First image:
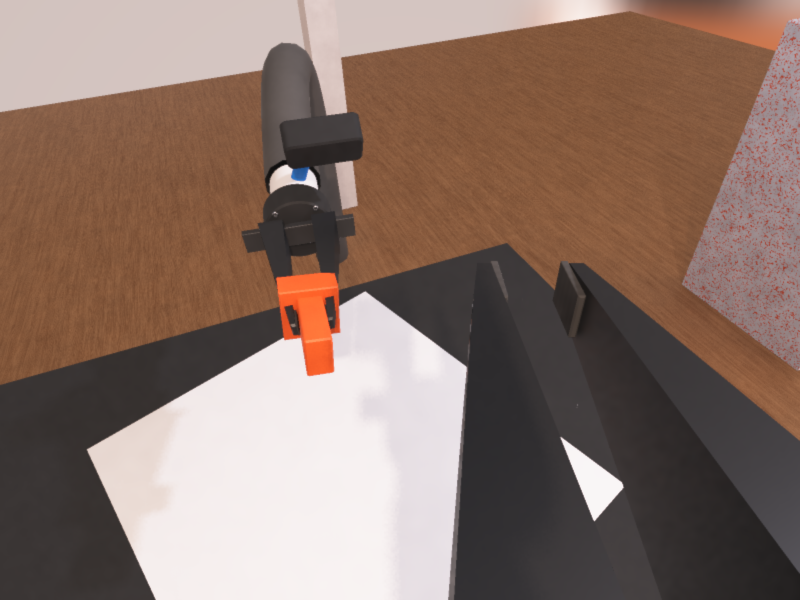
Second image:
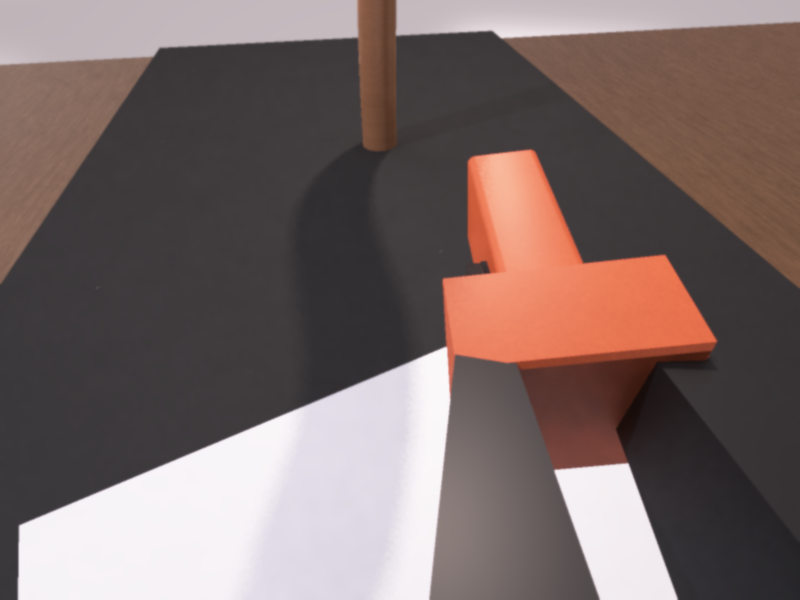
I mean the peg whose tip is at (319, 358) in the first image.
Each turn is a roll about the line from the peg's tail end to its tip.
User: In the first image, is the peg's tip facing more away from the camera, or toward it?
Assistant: toward
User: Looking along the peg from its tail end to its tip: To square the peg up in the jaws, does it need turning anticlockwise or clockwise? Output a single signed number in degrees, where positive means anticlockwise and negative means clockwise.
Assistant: -6
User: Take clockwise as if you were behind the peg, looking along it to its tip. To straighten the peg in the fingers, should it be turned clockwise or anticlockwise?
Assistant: clockwise
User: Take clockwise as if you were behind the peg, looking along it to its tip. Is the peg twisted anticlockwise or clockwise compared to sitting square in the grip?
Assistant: anticlockwise
